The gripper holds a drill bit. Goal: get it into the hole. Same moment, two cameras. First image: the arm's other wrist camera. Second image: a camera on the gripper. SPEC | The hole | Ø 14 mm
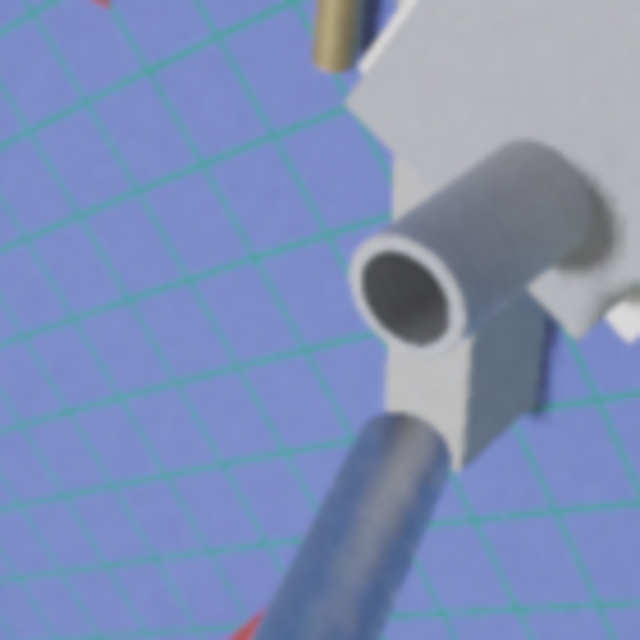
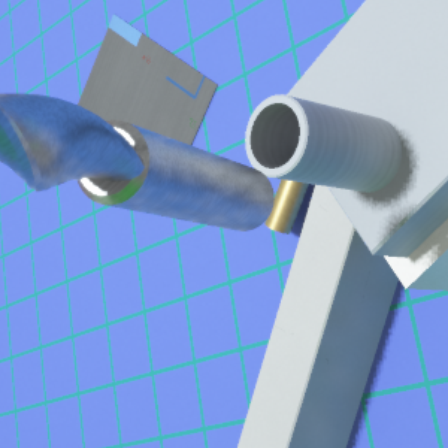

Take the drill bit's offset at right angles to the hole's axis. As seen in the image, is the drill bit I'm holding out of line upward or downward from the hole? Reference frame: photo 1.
downward
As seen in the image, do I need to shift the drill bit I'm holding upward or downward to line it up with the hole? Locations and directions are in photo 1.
upward
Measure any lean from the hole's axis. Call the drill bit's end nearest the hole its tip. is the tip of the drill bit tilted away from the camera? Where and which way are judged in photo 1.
yes
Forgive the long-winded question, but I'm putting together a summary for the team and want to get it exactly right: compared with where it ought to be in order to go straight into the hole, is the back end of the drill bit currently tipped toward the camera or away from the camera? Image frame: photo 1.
Toward
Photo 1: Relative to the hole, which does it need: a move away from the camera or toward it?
toward
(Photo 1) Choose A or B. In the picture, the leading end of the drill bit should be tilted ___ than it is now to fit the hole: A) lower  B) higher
A
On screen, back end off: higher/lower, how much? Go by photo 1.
Lower, 12°
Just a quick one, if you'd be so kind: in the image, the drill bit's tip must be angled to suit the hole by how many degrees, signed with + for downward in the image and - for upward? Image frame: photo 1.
+12°
